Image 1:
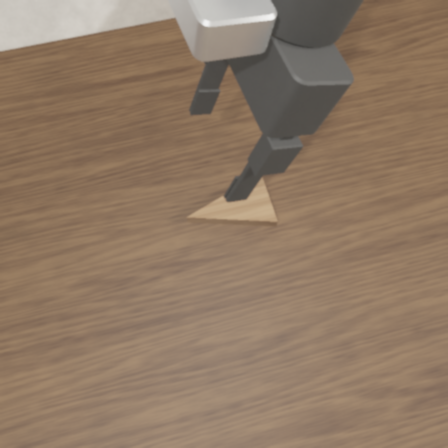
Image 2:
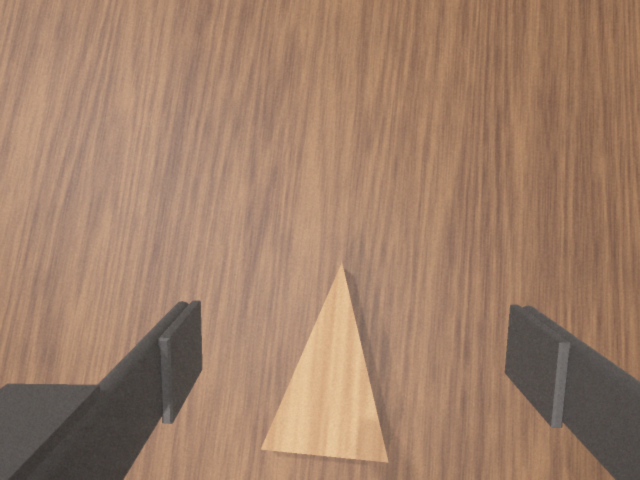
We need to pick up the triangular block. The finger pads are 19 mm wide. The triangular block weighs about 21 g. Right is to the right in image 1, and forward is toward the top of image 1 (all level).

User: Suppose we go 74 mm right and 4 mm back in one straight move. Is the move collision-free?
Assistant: Yes.
